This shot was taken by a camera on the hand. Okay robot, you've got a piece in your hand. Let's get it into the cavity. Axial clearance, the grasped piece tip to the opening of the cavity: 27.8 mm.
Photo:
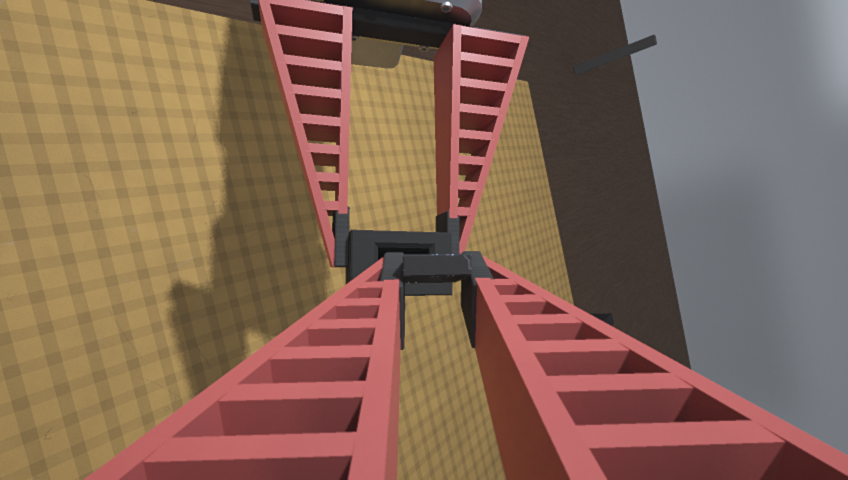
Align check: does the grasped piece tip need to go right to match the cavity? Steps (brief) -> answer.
Tip at [430, 275], cavity at [405, 260]
Gap along the axis ≈ 27.8 mm
Pushed straight in, it lands at [409, 278]
Its miss has a component of 4.6 px right
Scale that way ≈ 2.52 px/mm
Offset = 4.6 / 2.52 = 1.8 mm
Answer: no
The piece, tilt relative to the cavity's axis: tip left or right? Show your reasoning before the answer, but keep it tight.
Tip at [430, 275]
30 mm back along its center line: [434, 268]
If it were straight, that would be at [463, 269]
The difference has a component of 27.0 px left
At about 3.66 px/mm, that's 27.0 / 3.66 = 7.4 mm
Its tail end leans asin(7.4 / 30) = 14° that way, so its tip points right
Answer: right
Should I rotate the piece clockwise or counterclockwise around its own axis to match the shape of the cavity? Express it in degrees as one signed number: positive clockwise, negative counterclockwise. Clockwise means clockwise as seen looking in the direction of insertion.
1
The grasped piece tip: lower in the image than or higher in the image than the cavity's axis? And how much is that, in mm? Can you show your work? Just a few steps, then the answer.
Tip at [430, 275], cavity at [405, 260]
Gap along the axis ≈ 27.8 mm
Pushed straight in, it lands at [409, 278]
Its miss has a component of 18.2 px down in the image
Scale that way ≈ 2.6 px/mm
Offset = 18.2 / 2.6 = 7.0 mm
Answer: 7.0 mm lower
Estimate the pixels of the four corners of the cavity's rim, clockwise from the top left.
[378, 246], [430, 247], [430, 273], [378, 272]
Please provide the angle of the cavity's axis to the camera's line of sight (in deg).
14
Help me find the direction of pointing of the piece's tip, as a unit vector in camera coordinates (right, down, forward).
[-0.03, 0.13, 0.99]
